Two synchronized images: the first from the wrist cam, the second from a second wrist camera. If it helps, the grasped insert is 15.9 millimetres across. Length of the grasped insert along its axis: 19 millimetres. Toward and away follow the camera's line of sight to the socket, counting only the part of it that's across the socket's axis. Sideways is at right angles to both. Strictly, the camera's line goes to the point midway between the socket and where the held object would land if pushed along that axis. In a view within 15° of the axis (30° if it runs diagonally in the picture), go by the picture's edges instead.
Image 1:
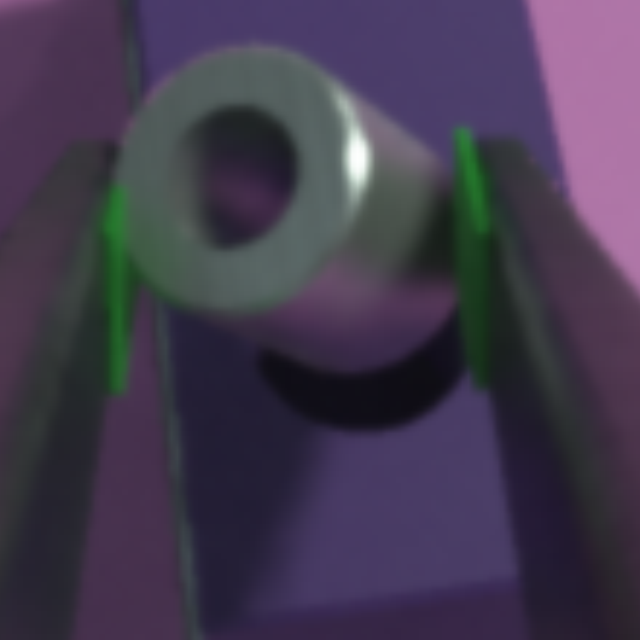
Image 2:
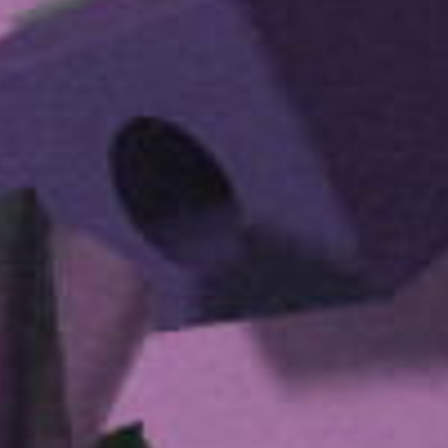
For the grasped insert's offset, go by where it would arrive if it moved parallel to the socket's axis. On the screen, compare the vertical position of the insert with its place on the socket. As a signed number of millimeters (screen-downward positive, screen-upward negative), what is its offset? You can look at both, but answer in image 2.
+0.9 mm

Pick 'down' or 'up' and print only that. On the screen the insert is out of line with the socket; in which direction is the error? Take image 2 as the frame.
down

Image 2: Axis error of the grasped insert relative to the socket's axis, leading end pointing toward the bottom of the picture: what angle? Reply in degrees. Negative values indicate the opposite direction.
-24

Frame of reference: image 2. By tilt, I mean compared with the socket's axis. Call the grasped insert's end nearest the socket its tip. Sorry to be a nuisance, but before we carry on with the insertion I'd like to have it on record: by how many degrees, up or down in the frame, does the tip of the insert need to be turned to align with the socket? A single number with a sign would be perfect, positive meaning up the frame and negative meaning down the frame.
-24°
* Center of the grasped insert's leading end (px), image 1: (353, 247)
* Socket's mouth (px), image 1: (362, 318)
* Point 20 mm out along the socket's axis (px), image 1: (370, 209)
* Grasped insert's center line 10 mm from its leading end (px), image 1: (293, 211)
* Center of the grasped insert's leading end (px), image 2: (74, 279)
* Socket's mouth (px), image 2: (174, 196)
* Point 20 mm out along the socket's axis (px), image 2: (19, 305)
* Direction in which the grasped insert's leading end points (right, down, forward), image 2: [0.37, -0.77, 0.51]
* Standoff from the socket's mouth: 13.9 mm
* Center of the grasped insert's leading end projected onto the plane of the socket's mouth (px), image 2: (179, 204)
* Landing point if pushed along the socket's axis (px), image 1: (349, 320)
